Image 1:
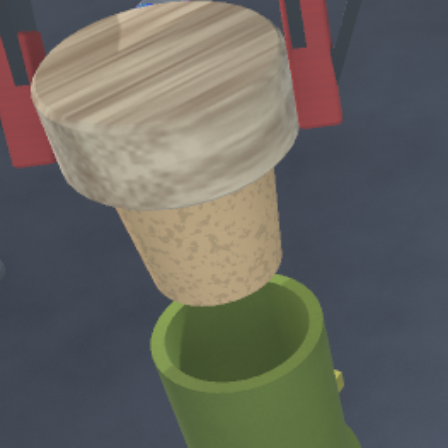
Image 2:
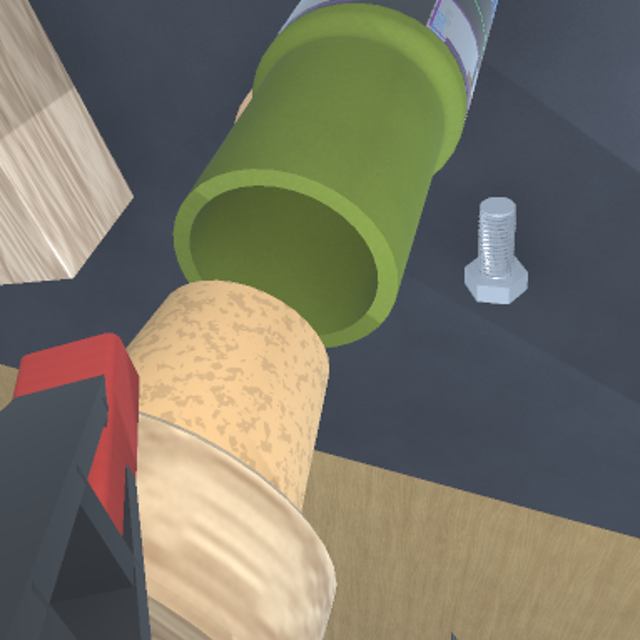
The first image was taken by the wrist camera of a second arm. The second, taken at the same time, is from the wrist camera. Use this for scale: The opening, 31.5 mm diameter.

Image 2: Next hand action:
It's lined up and straight, so push it straight in.
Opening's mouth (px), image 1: (237, 328)
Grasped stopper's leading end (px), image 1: (217, 262)
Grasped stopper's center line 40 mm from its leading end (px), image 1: (165, 83)
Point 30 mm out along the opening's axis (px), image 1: (204, 217)
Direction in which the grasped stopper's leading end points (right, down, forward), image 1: [0.08, 0.69, 0.72]
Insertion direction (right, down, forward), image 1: [0.08, 0.69, 0.72]
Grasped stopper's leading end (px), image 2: (240, 348)
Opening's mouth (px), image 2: (279, 265)
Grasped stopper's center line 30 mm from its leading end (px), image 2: (155, 527)
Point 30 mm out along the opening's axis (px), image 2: (212, 407)
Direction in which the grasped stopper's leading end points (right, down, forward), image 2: [0.41, -0.63, 0.67]
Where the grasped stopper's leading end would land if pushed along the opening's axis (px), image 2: (279, 266)
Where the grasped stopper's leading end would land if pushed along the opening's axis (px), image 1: (237, 328)
